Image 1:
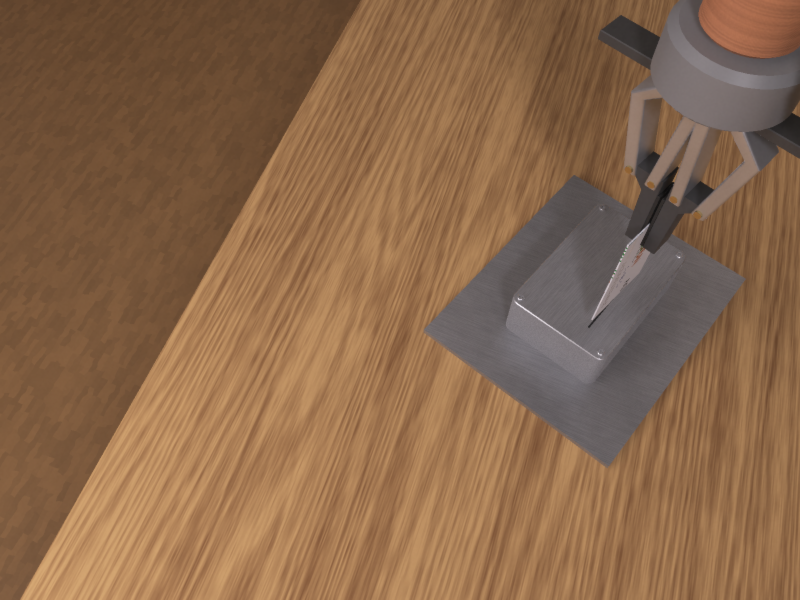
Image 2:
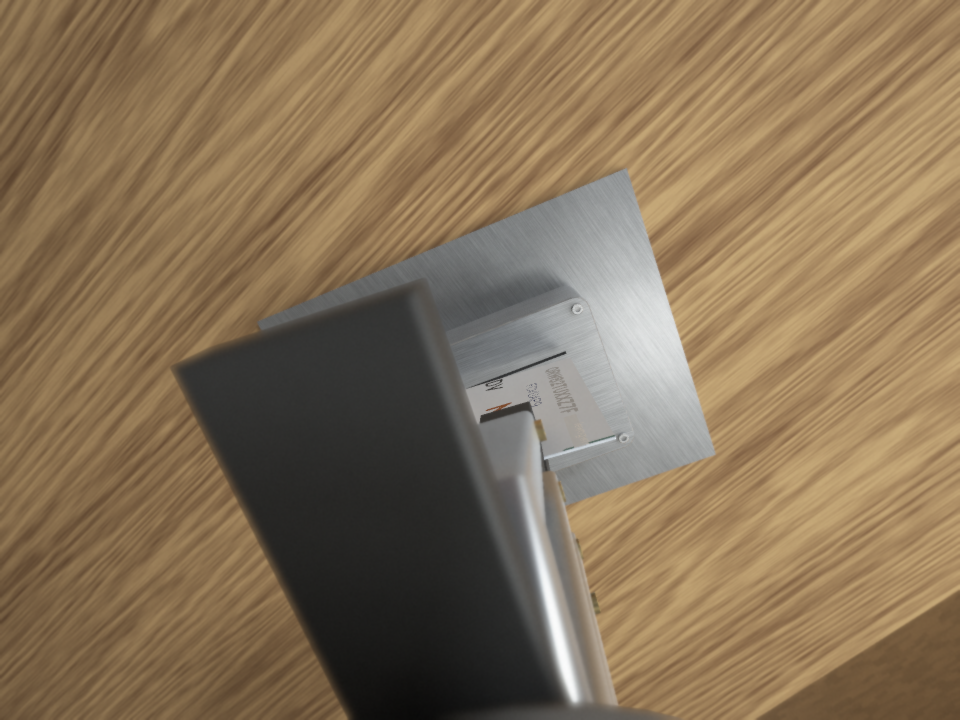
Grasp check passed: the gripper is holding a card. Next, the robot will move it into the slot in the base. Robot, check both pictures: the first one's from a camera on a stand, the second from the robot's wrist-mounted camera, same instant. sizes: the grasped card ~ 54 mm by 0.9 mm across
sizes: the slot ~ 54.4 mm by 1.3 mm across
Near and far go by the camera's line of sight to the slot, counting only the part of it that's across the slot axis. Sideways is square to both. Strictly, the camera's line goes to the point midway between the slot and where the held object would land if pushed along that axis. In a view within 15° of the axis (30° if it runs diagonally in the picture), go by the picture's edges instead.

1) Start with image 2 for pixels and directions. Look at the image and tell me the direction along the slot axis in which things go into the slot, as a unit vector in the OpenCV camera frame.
[0.02, -0.28, 0.96]
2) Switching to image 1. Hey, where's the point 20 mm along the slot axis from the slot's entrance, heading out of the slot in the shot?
(617, 286)
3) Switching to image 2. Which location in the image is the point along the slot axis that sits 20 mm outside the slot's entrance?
(510, 387)
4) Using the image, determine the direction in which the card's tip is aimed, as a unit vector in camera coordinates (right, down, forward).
[0.01, -0.27, 0.96]
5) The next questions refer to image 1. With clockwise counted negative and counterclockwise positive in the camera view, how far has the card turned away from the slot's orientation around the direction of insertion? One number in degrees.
-4°
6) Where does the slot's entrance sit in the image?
(609, 301)
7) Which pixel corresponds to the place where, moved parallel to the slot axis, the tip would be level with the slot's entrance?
(611, 304)
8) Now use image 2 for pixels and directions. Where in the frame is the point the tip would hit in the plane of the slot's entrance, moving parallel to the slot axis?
(509, 369)
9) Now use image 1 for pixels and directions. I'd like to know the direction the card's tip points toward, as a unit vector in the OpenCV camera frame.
[-0.03, 0.52, 0.85]
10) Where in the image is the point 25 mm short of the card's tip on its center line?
(626, 275)
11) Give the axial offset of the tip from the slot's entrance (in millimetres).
10.9
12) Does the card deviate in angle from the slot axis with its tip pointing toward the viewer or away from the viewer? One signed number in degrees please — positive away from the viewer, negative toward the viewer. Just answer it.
+1
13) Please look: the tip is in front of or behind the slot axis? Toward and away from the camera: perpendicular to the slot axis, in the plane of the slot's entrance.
In front
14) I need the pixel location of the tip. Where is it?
(615, 295)
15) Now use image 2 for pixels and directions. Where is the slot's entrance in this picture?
(509, 373)
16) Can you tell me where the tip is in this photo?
(509, 376)
